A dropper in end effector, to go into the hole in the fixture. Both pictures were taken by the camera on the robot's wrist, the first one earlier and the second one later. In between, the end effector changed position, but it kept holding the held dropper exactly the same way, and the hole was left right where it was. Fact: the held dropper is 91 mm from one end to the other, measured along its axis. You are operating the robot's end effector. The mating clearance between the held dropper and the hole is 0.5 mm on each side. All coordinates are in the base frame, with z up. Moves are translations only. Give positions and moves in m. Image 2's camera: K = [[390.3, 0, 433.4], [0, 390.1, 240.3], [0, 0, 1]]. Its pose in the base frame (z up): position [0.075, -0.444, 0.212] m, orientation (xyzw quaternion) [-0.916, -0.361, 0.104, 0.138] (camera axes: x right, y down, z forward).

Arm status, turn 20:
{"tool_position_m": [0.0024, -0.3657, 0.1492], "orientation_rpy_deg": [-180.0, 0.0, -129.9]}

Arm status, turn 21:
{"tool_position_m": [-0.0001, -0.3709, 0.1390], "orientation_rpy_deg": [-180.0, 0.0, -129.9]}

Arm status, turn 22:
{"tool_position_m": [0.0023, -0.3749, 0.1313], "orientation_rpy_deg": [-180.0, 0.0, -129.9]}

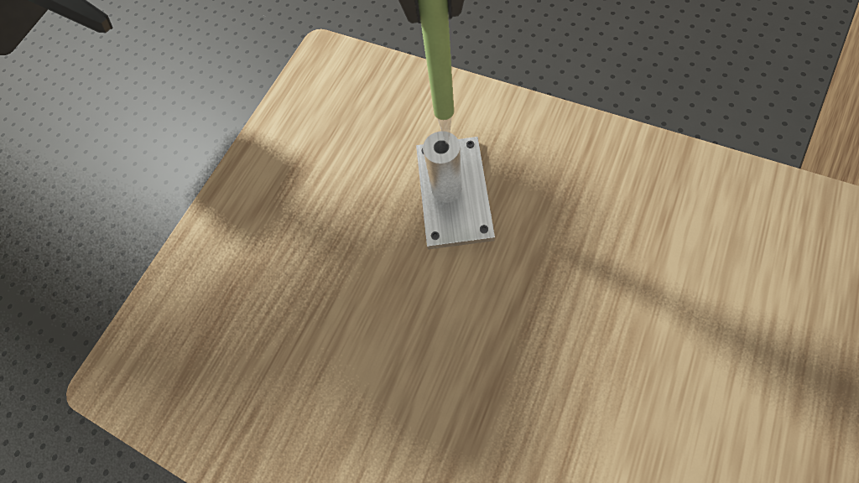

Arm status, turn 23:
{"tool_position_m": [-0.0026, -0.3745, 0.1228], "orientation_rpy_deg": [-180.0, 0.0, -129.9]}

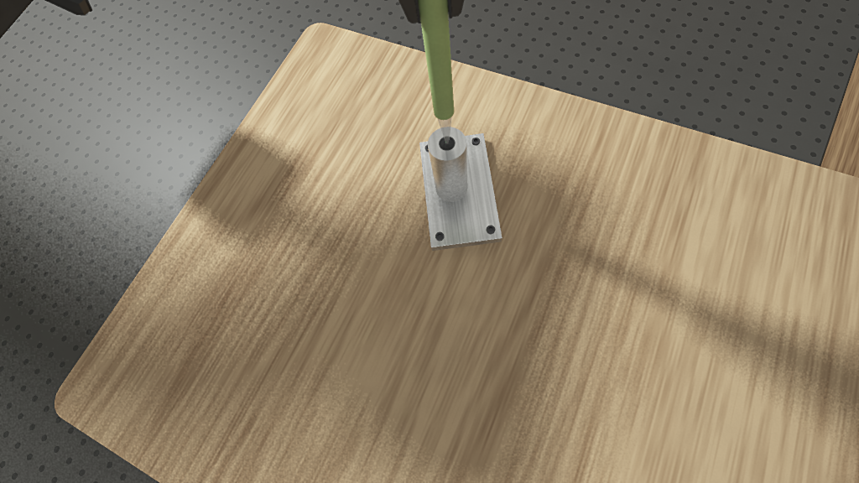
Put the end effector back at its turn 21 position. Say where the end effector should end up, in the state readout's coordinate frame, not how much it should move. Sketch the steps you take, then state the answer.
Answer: Now at [-0.0026, -0.3745, 0.1228]
Move by [0.0025, 0.0036, 0.0162]
x: -0.0026 + 0.0025 = -0.0001
y: -0.3745 + 0.0036 = -0.3709
z: 0.1228 + 0.0162 = 0.1390
So: [-0.0001, -0.3709, 0.1390]

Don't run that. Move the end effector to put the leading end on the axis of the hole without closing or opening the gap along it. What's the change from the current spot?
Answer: [0.0001, -0.0002, 0.0000]

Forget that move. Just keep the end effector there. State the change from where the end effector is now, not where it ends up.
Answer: [0.0000, 0.0000, 0.0000]
